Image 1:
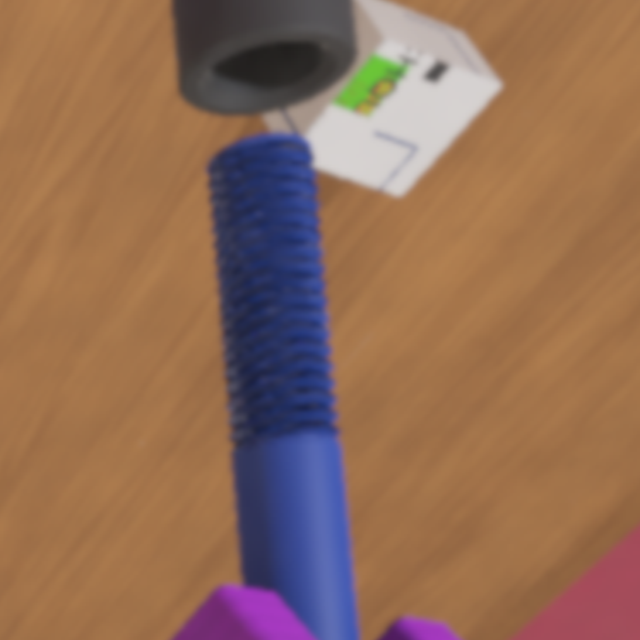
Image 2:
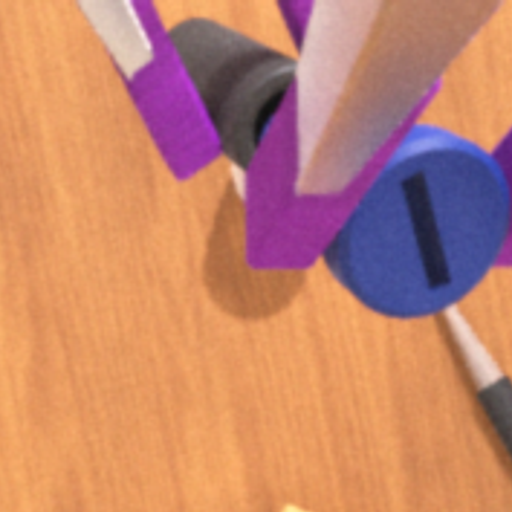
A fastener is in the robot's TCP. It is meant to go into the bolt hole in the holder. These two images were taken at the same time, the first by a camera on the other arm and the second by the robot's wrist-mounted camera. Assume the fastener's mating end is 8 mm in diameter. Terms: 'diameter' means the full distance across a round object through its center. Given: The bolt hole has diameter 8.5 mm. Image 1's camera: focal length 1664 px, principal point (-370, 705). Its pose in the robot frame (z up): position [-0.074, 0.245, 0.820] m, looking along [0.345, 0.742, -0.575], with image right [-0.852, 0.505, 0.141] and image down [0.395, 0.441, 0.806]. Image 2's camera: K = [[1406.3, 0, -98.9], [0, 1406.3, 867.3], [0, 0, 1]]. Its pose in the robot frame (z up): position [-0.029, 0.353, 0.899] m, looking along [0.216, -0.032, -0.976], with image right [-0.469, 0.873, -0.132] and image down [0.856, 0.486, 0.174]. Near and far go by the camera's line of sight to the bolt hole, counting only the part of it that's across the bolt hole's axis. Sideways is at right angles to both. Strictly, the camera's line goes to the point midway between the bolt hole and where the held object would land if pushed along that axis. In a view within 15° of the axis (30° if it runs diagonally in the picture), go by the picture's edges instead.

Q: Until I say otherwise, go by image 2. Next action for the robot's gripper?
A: Shift the fastener 1.3 mm to the right. Then guide it straight in.
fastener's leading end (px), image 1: (259, 155)
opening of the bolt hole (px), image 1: (267, 76)
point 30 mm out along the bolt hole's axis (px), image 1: (300, 444)
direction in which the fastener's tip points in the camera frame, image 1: [-0.02, -0.99, 0.16]
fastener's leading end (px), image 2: (292, 142)
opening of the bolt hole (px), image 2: (289, 129)
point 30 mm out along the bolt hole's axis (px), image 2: (361, 175)
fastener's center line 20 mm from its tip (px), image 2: (339, 174)
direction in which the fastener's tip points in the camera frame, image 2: [-0.02, -0.59, 0.81]
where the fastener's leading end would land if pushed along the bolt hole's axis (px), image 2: (278, 133)
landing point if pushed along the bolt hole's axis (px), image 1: (252, 74)
